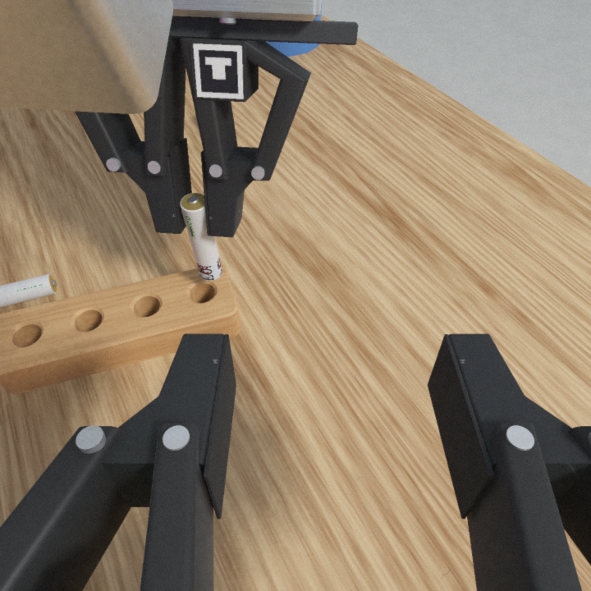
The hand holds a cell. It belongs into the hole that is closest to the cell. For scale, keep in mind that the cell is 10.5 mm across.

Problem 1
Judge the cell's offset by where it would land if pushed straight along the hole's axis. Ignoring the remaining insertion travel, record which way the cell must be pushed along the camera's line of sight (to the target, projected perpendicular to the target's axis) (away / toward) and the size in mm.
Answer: Toward, 2 mm
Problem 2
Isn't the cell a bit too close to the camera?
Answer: No
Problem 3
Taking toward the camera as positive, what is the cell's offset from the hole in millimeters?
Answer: -2 mm
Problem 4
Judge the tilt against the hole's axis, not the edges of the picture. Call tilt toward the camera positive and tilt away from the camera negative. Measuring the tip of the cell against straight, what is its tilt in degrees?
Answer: -3.0°
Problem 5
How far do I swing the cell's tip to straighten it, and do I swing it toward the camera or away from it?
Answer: 3.0°, toward the camera
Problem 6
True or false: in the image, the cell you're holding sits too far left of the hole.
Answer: False
